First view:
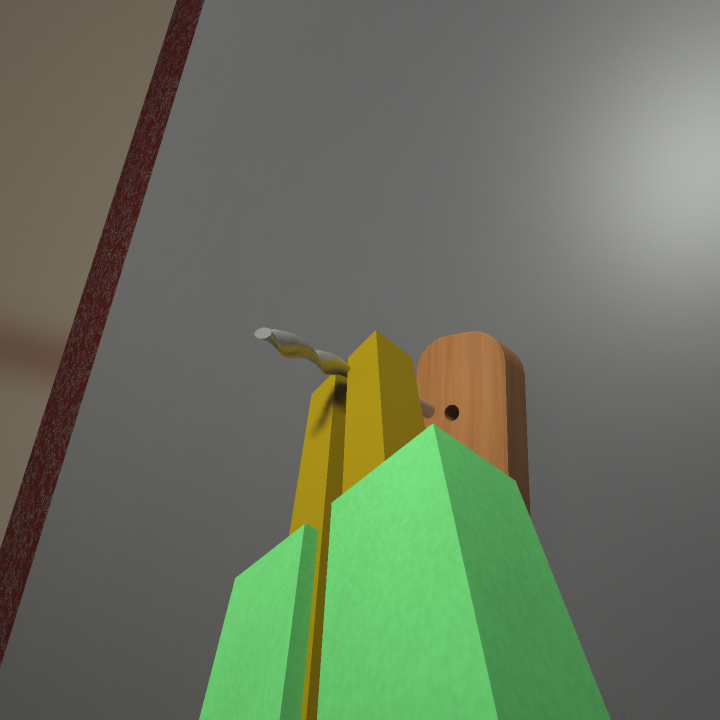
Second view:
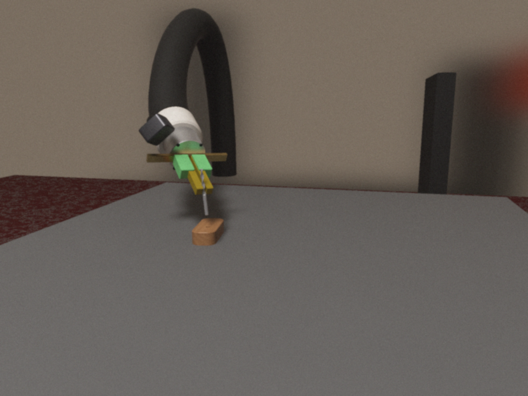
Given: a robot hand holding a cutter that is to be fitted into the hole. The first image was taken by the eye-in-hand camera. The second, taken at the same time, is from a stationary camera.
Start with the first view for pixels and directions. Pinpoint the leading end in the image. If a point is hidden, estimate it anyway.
(428, 410)
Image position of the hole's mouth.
(451, 412)
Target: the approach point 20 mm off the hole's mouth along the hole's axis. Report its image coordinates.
(418, 401)
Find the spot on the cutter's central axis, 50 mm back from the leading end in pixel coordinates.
(314, 357)
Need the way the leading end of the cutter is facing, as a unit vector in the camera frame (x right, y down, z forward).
[0.58, 0.31, 0.75]
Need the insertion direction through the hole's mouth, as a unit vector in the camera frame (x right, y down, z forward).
[0.65, 0.25, 0.72]
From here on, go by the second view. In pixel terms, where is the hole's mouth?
(207, 227)
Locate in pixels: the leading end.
(206, 214)
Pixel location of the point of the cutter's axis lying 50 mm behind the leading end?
(202, 178)
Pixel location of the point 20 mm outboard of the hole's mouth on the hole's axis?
(207, 212)
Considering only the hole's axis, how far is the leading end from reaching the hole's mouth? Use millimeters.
16.3 mm
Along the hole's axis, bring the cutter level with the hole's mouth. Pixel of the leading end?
(207, 226)
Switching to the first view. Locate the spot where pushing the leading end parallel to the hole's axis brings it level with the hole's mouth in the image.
(455, 419)
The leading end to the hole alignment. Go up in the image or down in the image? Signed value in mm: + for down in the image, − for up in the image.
-1.6
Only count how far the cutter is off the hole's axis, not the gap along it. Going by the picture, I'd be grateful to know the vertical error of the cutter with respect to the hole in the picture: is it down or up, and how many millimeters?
Down, 1.6 mm
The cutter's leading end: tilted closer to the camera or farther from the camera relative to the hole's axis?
farther
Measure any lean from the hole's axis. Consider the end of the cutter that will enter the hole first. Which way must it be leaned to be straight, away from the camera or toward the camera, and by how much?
Toward the camera, 3.4°
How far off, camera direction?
1.8 mm too close to the camera.
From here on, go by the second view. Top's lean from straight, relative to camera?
1.6° toward the camera.
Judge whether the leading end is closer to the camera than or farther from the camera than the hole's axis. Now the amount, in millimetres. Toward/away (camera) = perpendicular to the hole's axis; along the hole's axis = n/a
farther, 2.3 mm
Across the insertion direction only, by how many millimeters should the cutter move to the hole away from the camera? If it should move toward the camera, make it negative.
-2.3 mm
